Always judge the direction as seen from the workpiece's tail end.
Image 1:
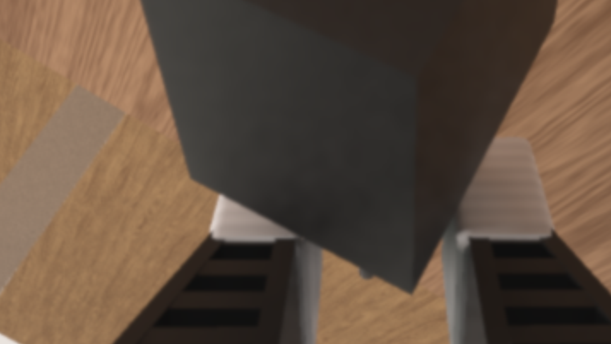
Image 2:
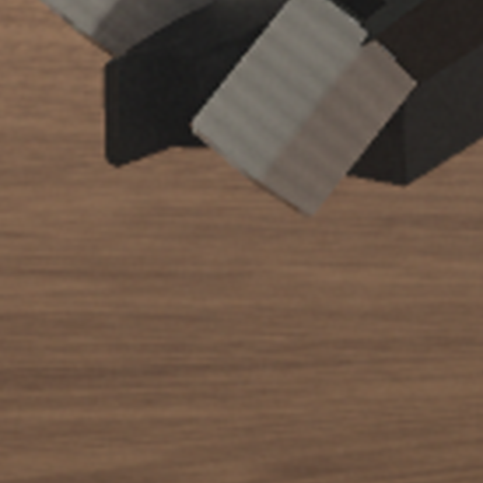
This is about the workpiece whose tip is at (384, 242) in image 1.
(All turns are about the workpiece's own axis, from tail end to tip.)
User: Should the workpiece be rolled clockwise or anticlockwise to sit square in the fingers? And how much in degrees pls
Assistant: anticlockwise, 29 degrees

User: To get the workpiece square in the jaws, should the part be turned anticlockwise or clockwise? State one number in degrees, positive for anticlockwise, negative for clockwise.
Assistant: +29

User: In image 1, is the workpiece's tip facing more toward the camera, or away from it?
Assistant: away
